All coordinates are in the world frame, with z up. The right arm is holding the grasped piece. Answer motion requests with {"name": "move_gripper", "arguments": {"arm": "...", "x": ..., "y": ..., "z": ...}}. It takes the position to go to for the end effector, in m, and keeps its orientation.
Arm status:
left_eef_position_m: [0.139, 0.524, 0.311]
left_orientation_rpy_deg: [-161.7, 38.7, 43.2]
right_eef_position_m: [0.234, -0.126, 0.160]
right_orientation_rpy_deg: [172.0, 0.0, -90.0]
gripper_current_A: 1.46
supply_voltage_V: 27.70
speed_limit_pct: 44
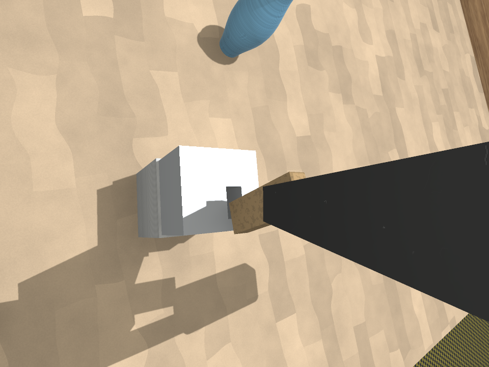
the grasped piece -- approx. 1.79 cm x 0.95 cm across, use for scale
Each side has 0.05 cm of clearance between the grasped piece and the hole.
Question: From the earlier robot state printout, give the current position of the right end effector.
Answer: [0.234, -0.126, 0.160]
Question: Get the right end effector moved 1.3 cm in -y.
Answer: {"name": "move_gripper", "arguments": {"arm": "right", "x": 0.234, "y": -0.139, "z": 0.160}}
